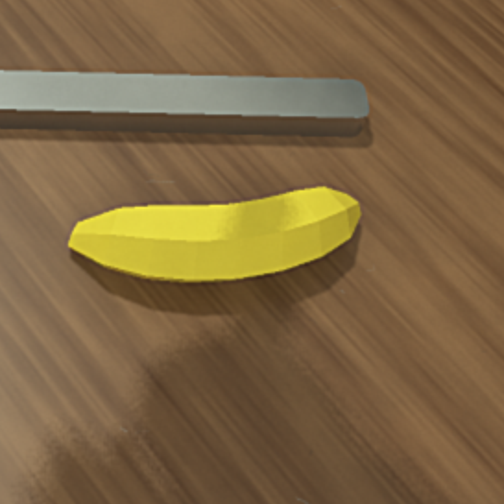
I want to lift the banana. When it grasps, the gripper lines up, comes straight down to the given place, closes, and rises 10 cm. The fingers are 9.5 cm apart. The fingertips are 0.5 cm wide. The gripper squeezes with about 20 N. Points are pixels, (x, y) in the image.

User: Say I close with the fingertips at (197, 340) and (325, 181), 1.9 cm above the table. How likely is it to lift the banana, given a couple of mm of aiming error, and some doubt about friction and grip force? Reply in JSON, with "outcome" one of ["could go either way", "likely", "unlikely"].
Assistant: {"outcome": "unlikely"}
